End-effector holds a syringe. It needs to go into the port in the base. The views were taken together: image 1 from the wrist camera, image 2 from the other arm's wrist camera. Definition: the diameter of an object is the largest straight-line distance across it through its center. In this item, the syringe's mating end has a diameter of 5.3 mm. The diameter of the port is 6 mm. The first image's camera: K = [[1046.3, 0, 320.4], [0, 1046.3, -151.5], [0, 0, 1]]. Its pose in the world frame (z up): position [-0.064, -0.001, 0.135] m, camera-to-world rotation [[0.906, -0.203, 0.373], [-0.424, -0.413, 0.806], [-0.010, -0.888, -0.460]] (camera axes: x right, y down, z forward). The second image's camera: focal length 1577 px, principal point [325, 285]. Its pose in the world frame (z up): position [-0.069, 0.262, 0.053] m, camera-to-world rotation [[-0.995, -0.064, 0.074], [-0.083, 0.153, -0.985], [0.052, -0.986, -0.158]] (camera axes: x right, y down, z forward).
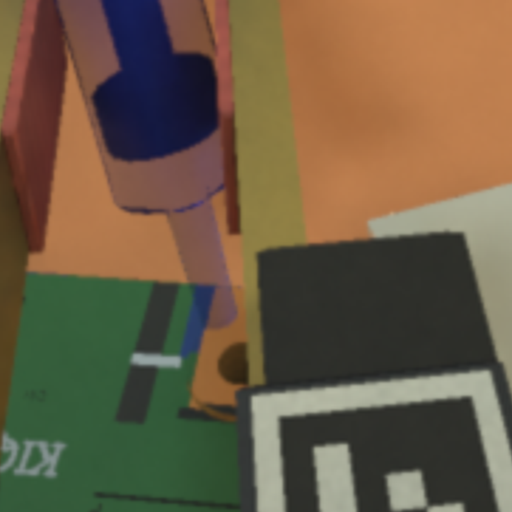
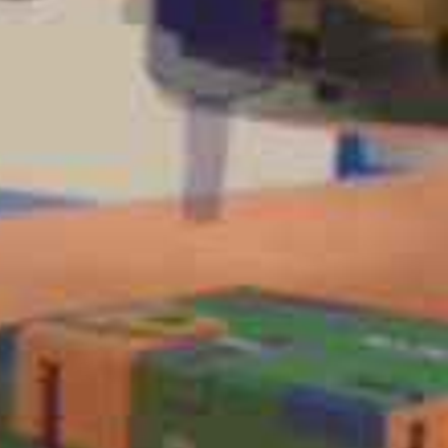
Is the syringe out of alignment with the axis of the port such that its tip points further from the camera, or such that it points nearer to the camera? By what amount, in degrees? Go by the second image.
20° further
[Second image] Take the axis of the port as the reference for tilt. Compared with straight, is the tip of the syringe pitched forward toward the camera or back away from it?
The tip is pitched back away from the camera.
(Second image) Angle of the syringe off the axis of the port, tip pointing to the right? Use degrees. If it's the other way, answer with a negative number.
-1
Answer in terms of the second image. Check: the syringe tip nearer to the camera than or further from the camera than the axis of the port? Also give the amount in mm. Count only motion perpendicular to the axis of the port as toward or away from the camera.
1.6 mm further
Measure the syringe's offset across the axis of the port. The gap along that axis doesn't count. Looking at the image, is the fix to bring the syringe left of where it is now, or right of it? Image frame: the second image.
The fix is to bring it left.
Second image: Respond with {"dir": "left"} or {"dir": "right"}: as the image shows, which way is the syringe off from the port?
{"dir": "right"}
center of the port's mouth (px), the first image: [241, 363]
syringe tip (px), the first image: [219, 317]
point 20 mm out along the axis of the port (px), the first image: [234, 247]
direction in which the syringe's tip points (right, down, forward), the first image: [0.23, 0.96, 0.19]
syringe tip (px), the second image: [201, 216]
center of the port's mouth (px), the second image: [169, 320]
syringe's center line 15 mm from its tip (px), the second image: [209, 98]
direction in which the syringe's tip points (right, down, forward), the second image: [-0.10, 0.87, 0.48]
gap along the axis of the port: 12.3 mm
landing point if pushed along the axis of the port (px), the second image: [197, 318]
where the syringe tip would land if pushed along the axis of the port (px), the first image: [225, 386]
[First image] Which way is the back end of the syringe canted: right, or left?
It's canted left.
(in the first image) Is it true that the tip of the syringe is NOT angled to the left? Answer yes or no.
yes
